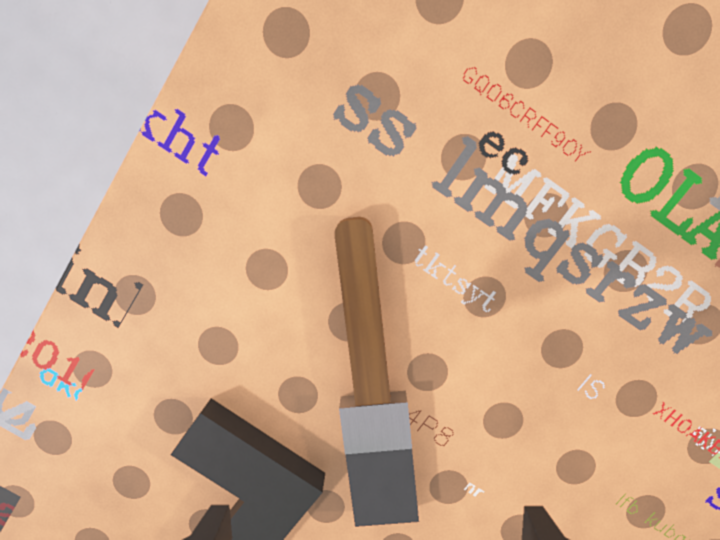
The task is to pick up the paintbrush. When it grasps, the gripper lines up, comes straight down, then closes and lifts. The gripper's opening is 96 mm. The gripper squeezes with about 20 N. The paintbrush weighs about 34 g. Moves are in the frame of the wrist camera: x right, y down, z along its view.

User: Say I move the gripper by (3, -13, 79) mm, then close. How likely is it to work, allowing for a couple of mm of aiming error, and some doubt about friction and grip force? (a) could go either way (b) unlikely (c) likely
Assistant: b

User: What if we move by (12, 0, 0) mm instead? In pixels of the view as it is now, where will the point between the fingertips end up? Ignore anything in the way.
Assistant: (413, 522)

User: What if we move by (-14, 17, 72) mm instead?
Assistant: (341, 478)

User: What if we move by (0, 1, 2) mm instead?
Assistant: (375, 523)

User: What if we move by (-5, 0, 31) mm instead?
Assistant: (360, 480)

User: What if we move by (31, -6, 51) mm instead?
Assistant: (443, 445)

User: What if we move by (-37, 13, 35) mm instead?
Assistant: (281, 509)
